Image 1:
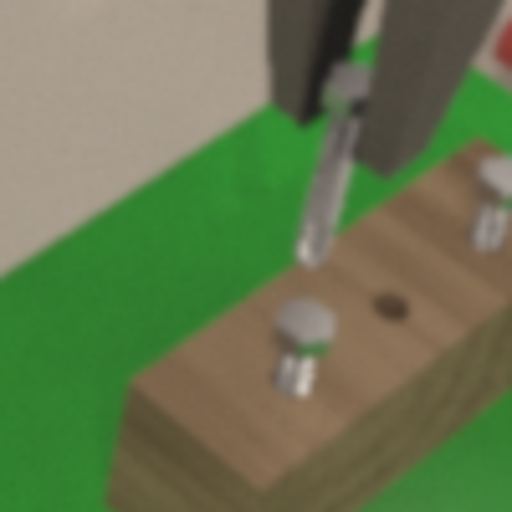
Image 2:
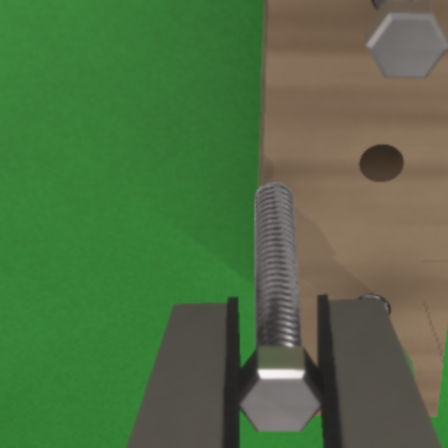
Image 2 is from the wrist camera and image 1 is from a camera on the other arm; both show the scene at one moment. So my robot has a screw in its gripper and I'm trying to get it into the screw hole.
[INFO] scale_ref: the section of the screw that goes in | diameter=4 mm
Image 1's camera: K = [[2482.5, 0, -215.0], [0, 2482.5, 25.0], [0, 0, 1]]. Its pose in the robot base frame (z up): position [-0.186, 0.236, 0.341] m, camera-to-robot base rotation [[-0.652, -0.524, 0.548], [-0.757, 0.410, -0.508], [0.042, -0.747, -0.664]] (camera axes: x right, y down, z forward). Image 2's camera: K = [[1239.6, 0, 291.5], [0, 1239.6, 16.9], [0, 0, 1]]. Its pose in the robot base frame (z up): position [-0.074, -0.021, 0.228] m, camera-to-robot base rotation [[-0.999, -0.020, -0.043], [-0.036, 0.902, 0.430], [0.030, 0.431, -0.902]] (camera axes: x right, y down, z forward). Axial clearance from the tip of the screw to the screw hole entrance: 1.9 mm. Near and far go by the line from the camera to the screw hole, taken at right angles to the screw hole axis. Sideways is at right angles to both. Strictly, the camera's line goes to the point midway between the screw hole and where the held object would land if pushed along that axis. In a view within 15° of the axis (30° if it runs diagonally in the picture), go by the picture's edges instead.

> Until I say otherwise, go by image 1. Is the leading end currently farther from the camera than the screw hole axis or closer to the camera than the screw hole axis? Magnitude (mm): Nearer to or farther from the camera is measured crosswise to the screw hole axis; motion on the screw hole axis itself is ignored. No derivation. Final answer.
2.5 mm farther
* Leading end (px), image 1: [309, 255]
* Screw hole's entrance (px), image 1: [391, 306]
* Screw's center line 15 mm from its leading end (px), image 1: [332, 167]
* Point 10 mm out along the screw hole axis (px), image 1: [408, 249]
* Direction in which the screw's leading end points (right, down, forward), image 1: [-0.04, 0.75, 0.66]
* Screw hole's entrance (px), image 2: [381, 163]
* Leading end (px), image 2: [274, 196]
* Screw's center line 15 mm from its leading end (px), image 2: [276, 292]
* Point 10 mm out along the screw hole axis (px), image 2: [391, 221]
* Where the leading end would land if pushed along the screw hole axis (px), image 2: [273, 186]
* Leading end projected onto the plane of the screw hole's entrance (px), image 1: [306, 266]
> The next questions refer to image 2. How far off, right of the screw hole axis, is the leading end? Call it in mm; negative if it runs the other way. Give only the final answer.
-11.0
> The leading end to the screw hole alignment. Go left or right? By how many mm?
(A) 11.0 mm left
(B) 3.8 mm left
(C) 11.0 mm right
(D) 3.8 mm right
C
